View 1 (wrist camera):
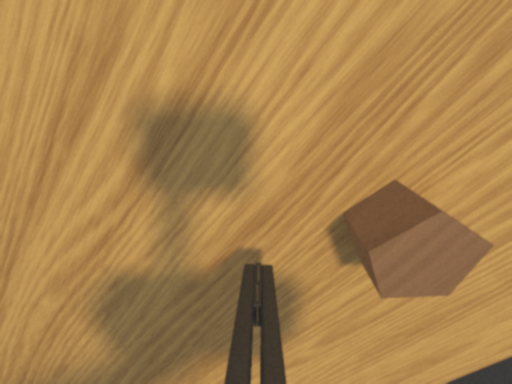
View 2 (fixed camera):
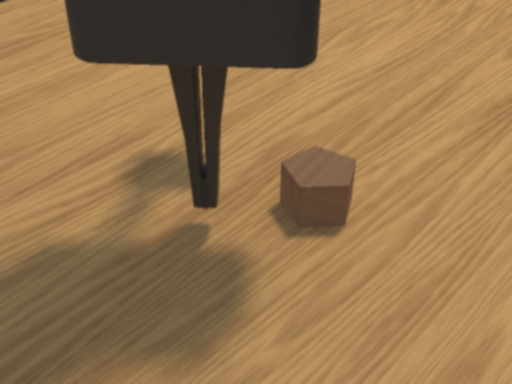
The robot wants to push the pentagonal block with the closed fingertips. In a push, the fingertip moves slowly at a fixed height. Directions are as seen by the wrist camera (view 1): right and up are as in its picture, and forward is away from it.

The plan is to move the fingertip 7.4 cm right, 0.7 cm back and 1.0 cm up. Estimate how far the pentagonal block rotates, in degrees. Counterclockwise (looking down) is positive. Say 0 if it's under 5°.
31
